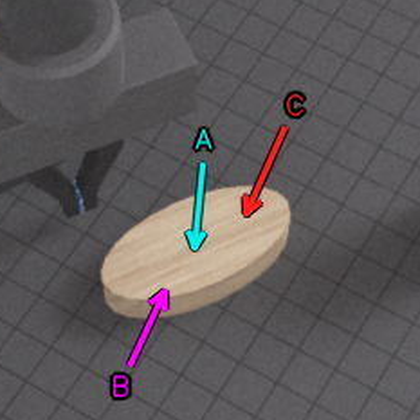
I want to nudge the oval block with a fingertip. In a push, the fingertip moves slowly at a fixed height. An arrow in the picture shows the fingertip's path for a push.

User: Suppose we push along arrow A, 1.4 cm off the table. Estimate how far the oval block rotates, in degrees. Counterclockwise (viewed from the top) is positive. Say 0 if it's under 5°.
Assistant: 0
